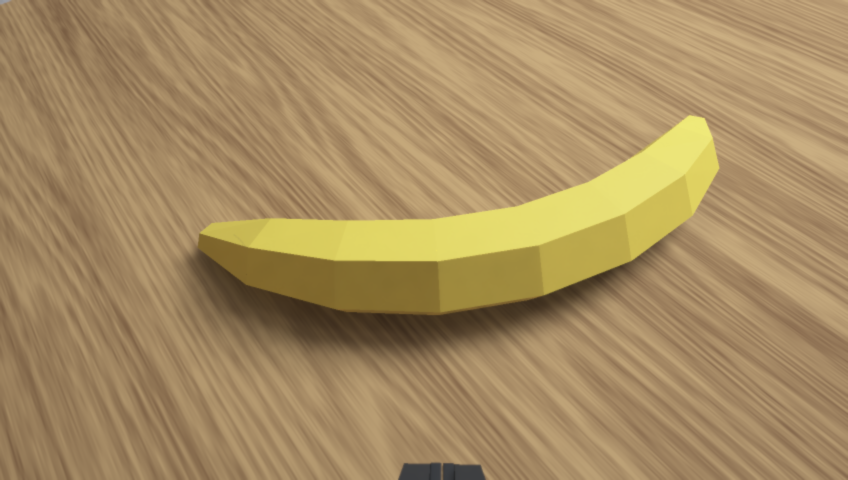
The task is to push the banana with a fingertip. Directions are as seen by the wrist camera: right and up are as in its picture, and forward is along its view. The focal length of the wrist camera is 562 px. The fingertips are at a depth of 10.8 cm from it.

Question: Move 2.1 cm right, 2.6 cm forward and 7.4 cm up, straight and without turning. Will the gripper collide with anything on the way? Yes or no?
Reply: No
